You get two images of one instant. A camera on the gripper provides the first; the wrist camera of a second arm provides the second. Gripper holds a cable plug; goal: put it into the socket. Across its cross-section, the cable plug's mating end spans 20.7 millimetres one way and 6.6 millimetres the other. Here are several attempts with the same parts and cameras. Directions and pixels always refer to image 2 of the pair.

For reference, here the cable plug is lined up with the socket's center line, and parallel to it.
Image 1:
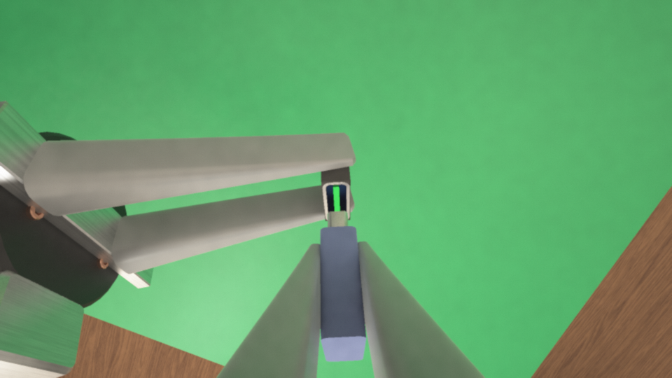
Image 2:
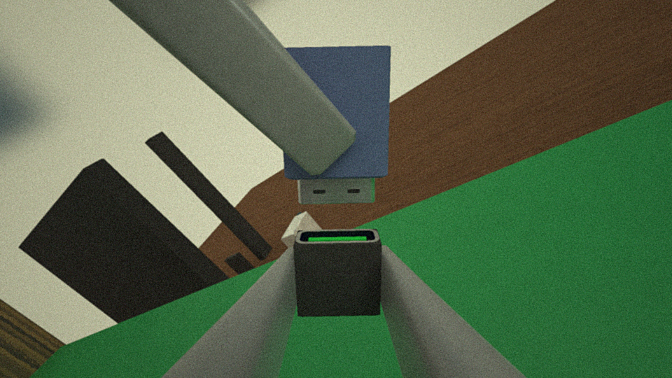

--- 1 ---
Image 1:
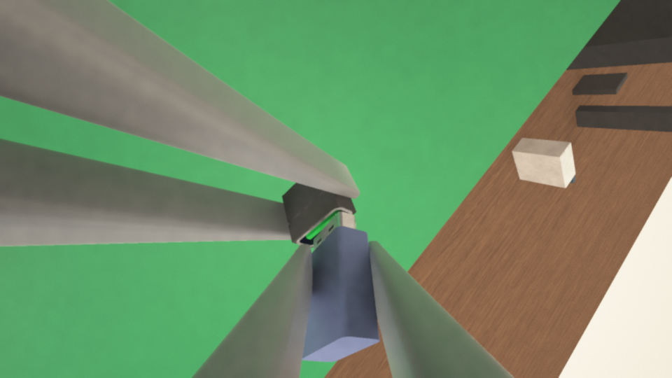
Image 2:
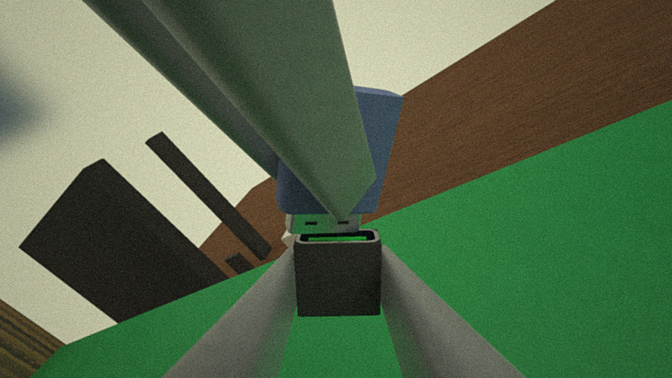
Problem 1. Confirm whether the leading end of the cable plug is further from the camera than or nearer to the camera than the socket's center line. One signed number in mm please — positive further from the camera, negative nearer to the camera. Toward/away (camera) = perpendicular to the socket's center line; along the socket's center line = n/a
-0.3
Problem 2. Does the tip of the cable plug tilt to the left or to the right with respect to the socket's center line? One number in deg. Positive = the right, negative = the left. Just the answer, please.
-10
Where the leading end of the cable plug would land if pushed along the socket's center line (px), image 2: (322, 236)
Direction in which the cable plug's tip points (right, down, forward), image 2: [-0.16, 0.90, 0.41]
